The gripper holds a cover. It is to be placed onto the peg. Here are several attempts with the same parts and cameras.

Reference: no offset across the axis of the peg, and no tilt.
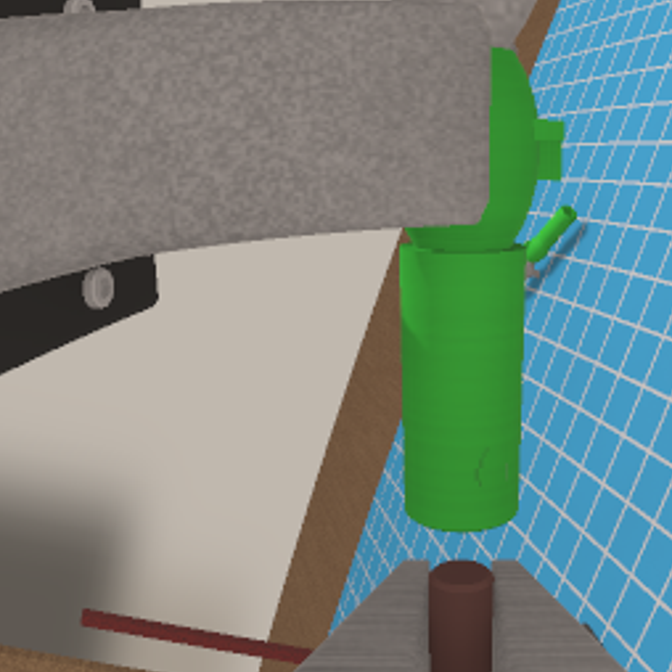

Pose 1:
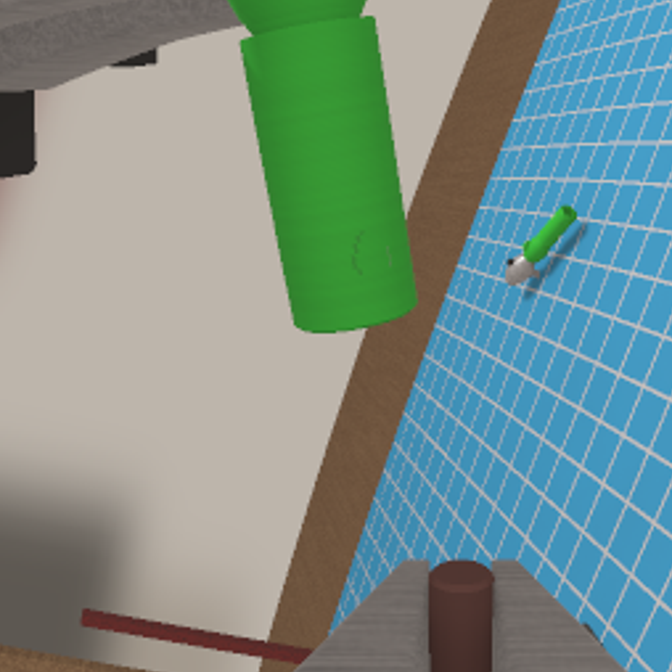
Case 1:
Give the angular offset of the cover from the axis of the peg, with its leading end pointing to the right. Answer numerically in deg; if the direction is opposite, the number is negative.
8
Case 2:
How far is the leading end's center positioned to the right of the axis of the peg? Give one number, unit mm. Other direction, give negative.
-9.0
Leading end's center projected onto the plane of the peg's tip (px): [367, 579]

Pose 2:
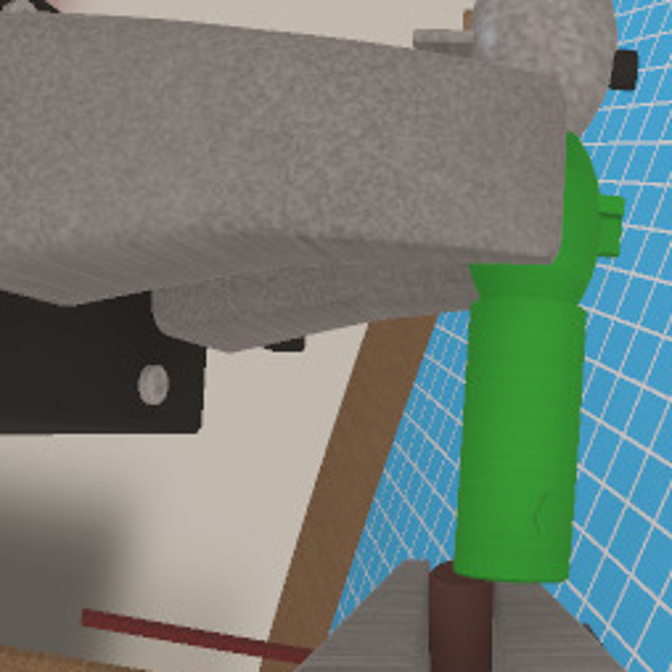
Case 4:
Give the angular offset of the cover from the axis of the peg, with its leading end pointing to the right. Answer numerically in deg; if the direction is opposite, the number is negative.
-3
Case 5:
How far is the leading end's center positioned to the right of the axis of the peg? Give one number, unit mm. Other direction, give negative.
4.7
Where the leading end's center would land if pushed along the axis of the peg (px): [510, 595]
